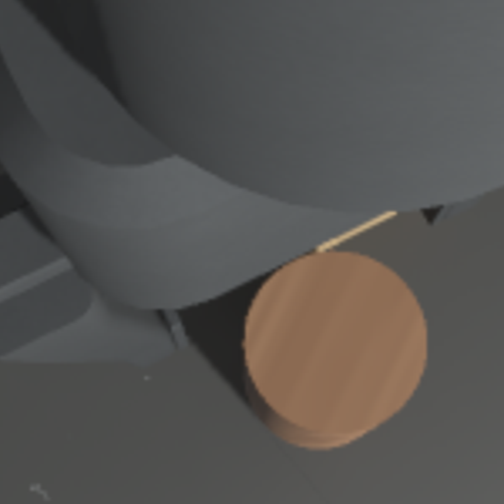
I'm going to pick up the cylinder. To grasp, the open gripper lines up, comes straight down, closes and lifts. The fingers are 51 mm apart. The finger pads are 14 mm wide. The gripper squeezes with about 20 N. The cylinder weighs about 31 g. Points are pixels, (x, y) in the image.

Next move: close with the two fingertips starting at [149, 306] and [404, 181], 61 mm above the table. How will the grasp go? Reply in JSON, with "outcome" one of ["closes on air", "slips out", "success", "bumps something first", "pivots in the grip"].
{"outcome": "slips out"}
